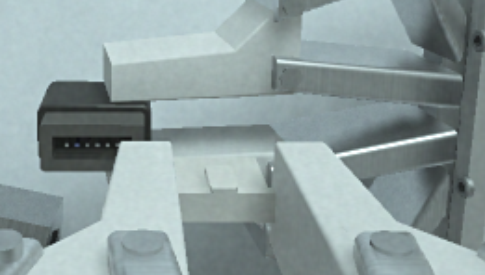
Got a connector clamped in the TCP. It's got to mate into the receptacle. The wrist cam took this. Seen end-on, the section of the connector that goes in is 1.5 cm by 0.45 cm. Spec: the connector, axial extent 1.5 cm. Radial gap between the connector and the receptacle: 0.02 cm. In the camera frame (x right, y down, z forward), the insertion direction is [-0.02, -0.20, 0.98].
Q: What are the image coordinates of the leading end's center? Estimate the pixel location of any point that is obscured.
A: [212, 167]

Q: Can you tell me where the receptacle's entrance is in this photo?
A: [92, 148]

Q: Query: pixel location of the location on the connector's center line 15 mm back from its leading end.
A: [223, 206]

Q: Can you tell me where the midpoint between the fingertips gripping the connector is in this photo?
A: [221, 193]

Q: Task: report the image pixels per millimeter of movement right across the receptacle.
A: 5.2

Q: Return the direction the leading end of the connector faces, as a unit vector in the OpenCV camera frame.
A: [-0.02, -0.20, 0.98]

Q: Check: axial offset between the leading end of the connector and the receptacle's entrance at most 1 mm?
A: No

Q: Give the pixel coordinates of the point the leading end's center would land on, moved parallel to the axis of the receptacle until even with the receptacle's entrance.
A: [208, 151]

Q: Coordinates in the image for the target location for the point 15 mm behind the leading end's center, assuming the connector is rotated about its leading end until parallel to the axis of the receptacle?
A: [223, 206]

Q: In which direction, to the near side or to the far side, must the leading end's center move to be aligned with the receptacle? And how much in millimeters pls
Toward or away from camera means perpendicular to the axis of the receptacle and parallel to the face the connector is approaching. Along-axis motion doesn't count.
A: Near side, 1.9 mm

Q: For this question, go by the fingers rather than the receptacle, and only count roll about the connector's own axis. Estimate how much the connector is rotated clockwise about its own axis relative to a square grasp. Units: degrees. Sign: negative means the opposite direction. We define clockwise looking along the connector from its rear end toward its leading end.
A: 0

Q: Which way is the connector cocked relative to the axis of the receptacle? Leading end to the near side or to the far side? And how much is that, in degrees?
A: 0 deg
